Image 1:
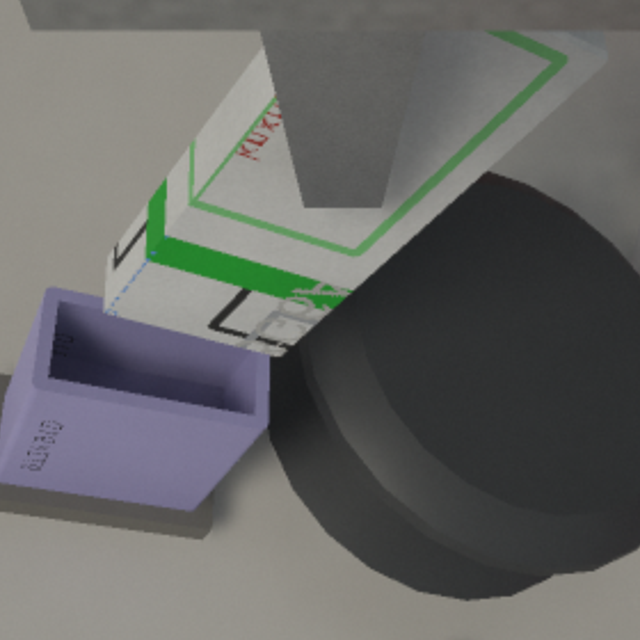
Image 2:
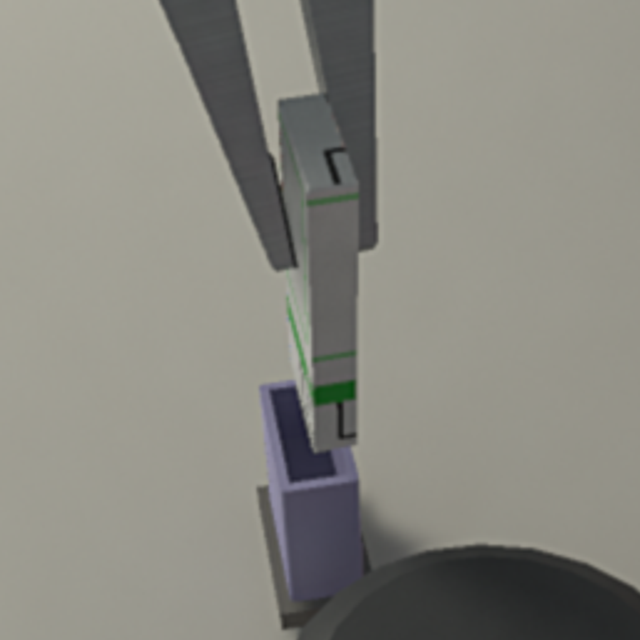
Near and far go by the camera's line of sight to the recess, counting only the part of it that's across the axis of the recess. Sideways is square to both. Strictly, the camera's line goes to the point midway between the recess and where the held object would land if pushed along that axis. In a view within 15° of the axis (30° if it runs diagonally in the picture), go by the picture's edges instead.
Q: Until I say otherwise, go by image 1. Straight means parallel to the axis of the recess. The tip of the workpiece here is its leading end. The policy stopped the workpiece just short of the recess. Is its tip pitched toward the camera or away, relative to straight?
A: Its tip is pitched toward the camera.
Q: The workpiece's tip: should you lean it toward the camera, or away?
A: away
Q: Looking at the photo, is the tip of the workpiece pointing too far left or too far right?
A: It's pointing too far left.
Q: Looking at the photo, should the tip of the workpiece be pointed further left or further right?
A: It should be pointed further right.
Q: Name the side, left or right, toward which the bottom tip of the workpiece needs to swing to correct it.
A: right
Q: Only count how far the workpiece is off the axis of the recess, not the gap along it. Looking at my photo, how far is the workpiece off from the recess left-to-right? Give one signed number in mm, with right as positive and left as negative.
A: +0.8 mm
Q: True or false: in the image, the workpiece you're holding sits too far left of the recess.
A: False
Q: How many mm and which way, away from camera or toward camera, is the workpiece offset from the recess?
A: 4.6 mm away from the camera.
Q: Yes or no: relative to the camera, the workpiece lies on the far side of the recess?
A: Yes
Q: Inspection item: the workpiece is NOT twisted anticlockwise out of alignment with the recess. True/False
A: False
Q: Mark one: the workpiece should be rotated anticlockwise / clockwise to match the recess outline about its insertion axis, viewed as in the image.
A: clockwise
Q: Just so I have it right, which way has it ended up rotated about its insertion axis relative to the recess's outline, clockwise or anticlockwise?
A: Anticlockwise
